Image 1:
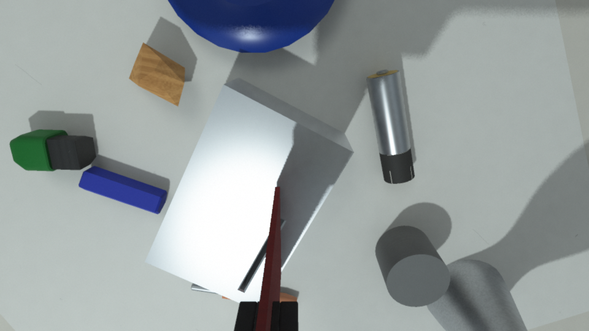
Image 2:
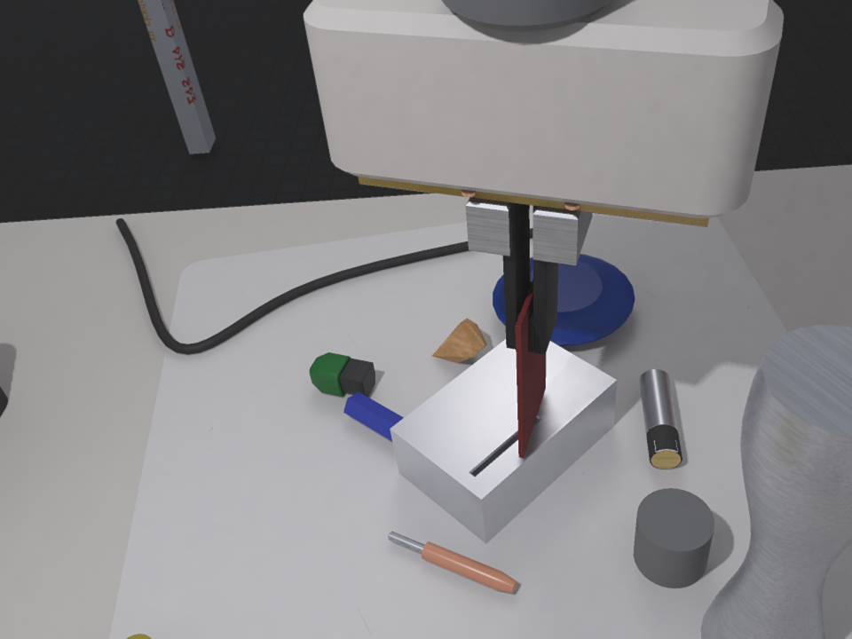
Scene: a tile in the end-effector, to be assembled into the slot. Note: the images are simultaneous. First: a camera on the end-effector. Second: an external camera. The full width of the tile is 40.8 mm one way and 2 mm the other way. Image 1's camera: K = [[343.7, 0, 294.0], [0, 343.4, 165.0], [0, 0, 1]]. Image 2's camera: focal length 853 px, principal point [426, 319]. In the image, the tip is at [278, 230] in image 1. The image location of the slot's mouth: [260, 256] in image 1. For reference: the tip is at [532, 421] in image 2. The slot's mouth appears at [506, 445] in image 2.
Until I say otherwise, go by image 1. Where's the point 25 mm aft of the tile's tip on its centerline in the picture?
[275, 266]

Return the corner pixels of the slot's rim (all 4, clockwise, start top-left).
[279, 218], [284, 221], [243, 291], [239, 289]

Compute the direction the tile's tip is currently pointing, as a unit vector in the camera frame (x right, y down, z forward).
[0.00, -0.34, 0.94]

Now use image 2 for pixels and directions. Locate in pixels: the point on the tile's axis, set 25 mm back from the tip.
[532, 382]

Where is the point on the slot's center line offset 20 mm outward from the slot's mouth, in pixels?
[504, 413]

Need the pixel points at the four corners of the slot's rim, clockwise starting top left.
[470, 472], [536, 416], [540, 419], [474, 475]

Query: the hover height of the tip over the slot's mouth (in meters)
0.0016 m

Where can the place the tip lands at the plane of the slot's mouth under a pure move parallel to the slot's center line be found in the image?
[532, 424]

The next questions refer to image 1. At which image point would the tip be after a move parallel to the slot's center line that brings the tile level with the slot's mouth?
[278, 228]

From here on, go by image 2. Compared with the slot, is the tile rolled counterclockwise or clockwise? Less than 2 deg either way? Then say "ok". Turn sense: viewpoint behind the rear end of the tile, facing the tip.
Counterclockwise

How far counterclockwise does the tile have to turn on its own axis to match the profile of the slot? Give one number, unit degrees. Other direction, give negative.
-27.6

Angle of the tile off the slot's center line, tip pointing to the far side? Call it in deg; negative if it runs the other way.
+1.2

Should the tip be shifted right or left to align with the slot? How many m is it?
Left, 0.0118 m

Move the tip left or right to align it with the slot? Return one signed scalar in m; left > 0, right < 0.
+0.0118

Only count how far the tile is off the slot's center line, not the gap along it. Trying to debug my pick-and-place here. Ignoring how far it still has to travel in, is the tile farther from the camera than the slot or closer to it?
Farther

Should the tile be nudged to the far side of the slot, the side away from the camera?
No

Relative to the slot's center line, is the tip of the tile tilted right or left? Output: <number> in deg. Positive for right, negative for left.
-1.1

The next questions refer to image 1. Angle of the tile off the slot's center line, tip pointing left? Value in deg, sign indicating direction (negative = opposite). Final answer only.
+1.5
